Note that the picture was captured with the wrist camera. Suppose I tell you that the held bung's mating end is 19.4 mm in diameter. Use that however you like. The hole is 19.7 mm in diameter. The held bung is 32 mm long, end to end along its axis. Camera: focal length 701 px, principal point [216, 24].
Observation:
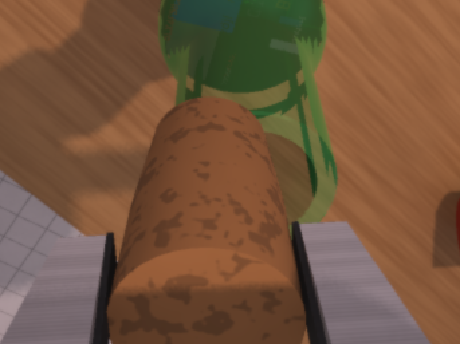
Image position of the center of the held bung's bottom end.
[209, 145]
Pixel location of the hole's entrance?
[252, 185]
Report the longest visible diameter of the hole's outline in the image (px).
130
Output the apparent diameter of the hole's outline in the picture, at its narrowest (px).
104
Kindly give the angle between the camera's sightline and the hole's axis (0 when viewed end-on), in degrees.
38
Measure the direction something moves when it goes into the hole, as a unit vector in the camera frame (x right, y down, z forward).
[0.01, -0.42, 0.91]
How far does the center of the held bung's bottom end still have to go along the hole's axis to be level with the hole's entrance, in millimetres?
1.4 mm
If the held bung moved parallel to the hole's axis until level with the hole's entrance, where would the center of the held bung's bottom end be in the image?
[209, 140]
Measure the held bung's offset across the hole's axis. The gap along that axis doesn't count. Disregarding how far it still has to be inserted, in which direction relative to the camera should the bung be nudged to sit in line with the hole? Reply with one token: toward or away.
away
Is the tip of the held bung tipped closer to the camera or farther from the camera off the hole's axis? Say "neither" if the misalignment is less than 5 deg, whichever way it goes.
neither
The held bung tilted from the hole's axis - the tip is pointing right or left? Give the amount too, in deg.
0 deg
